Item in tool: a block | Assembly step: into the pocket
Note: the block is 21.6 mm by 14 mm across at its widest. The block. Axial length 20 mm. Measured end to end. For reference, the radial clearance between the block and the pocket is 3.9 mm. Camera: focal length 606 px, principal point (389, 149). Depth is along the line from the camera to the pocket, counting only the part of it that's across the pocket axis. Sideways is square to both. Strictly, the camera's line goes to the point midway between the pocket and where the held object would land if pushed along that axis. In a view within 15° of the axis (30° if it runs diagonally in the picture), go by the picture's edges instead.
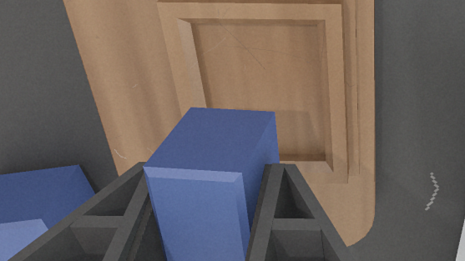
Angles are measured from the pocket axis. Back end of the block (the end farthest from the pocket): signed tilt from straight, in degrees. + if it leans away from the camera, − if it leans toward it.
-2°
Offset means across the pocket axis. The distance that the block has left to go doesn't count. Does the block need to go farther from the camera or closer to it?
Closer to the camera, by 6 mm.
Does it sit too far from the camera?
Yes.
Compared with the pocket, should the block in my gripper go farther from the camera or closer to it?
It should go closer to the camera.
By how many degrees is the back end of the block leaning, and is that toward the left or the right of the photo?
6°, toward the left.
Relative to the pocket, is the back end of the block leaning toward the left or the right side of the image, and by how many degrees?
Toward the left side, 6 degrees
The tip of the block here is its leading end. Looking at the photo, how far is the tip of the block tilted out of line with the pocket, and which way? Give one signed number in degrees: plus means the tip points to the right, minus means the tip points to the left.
6°
